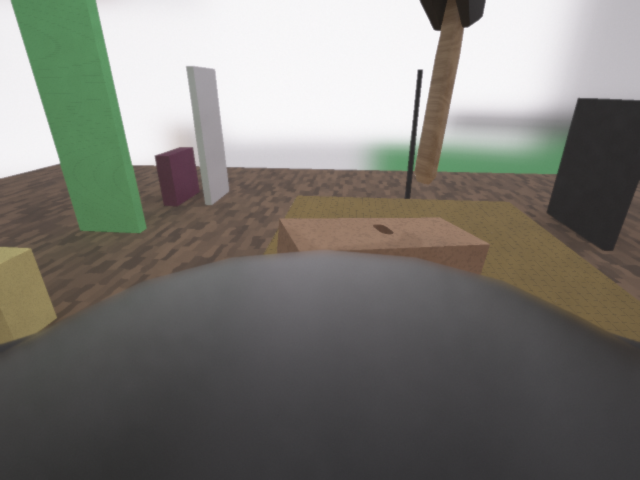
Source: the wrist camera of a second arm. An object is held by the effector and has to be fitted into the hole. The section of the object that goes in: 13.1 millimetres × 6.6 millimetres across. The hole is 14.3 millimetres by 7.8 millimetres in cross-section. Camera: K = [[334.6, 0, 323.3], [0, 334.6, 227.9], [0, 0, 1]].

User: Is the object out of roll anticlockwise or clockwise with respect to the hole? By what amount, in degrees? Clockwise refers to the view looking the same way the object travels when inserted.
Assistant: 1° anticlockwise
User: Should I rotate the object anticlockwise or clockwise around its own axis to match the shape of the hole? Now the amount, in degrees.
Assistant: 1° clockwise
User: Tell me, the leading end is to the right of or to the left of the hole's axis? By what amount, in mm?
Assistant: 14.9 mm right
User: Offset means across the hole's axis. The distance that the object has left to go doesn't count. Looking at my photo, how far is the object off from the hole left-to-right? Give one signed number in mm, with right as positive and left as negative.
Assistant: +14.9 mm
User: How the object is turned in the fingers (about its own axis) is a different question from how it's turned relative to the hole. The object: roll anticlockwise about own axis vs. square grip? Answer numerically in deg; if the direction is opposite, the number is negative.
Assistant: -12
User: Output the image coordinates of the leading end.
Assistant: (423, 182)
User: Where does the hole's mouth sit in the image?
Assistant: (383, 229)
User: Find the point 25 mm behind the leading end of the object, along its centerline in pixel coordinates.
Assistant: (433, 129)
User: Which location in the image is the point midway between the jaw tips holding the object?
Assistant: (457, 26)
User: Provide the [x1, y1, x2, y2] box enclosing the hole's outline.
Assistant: [372, 224, 393, 234]
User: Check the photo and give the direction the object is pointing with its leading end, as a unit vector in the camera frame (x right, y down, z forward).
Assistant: [-0.08, 0.94, 0.34]
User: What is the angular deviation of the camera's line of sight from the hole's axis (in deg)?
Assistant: 71
